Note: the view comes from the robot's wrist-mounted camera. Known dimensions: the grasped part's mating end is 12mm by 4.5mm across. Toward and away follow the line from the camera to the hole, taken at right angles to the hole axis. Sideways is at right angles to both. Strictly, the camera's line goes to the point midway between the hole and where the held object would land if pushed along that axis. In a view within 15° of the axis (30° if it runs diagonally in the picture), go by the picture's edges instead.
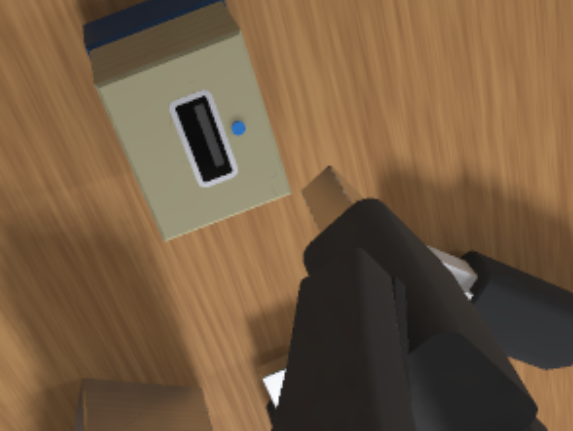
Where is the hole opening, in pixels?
[204, 140]

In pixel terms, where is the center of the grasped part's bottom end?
[347, 209]

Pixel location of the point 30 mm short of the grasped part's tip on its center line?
[441, 380]

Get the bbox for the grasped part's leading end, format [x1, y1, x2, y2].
[299, 163, 392, 250]

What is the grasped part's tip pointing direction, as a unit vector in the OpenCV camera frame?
[-0.22, -0.65, 0.73]

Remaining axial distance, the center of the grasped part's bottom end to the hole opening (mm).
32.7 mm

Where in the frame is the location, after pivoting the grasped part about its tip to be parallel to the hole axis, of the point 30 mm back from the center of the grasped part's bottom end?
[443, 360]

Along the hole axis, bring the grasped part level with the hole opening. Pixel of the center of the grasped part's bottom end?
[284, 110]

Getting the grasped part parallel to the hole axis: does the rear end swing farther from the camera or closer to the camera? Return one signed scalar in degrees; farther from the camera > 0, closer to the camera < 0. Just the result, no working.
-4

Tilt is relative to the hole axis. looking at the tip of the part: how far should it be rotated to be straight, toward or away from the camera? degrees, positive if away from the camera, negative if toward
+4°

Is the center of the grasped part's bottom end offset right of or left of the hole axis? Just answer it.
right

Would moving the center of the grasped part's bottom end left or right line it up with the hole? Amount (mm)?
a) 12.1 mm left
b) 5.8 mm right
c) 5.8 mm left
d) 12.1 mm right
a

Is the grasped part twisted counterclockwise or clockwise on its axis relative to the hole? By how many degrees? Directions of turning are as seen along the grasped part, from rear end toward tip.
counterclockwise, 26 degrees

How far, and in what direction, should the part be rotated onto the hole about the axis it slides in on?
26 degrees clockwise

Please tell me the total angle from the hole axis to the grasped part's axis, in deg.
4 degrees
